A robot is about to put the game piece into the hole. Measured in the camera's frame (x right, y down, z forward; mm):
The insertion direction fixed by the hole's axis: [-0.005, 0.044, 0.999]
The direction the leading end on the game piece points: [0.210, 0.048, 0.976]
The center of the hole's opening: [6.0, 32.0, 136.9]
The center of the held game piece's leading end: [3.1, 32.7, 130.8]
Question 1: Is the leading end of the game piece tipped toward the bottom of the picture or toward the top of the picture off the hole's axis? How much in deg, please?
0 degrees

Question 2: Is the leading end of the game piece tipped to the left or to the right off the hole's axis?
right

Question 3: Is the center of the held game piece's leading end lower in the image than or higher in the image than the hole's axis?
lower

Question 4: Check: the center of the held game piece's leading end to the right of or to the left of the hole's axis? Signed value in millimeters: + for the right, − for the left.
-3
